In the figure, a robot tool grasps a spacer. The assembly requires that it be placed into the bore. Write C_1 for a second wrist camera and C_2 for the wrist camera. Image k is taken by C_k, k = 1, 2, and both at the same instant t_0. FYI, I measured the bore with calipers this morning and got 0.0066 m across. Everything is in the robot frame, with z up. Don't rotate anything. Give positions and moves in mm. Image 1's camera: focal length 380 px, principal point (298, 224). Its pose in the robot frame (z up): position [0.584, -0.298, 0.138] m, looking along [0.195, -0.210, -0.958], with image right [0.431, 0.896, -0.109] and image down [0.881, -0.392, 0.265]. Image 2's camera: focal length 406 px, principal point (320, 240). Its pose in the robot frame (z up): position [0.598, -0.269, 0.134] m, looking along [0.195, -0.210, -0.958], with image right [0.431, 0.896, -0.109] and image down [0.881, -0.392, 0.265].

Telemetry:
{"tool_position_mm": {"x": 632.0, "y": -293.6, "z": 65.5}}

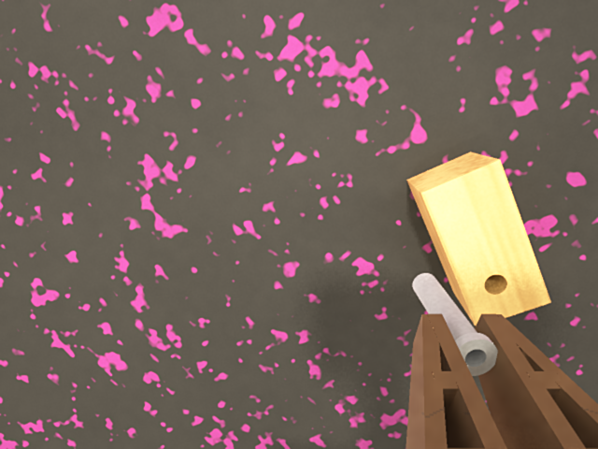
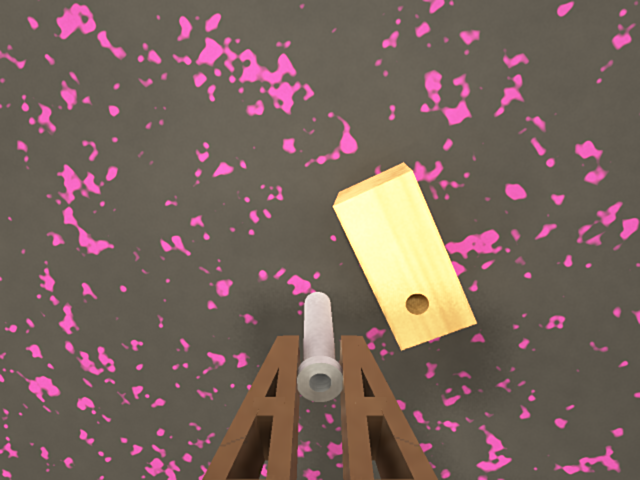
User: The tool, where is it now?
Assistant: {"x": 632.0, "y": -293.6, "z": 65.5}
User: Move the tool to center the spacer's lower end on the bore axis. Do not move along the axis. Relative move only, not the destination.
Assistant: {"x": 18.7, "y": 19.7, "z": 0.0}
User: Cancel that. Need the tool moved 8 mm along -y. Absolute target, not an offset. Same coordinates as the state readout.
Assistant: {"x": 632.0, "y": -301.6, "z": 65.5}
